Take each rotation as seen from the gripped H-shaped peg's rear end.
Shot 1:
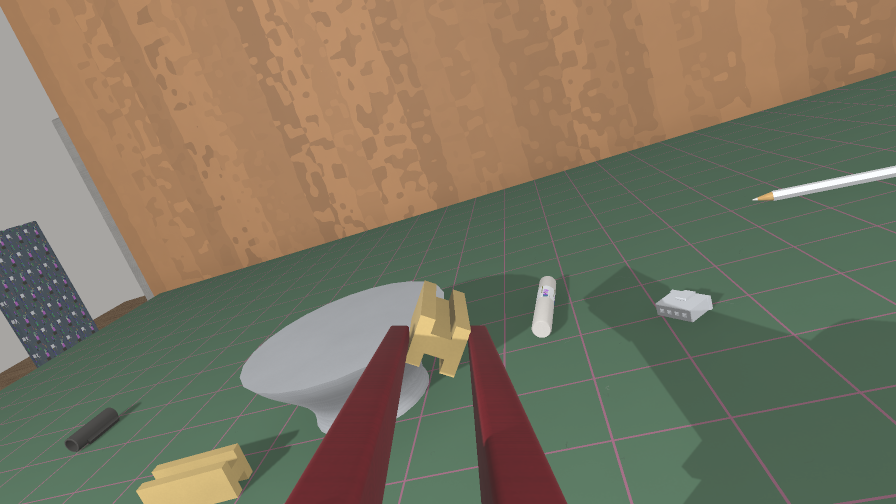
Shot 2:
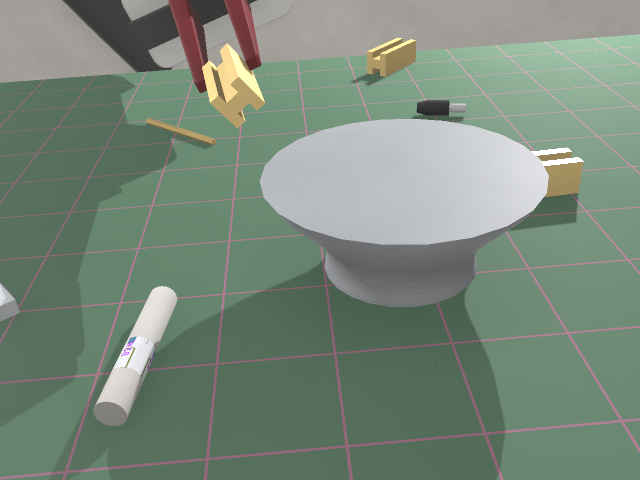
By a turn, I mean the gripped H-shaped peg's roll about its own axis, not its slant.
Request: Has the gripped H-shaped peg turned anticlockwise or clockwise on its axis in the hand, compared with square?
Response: Clockwise
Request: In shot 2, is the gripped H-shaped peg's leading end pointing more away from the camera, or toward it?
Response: Toward
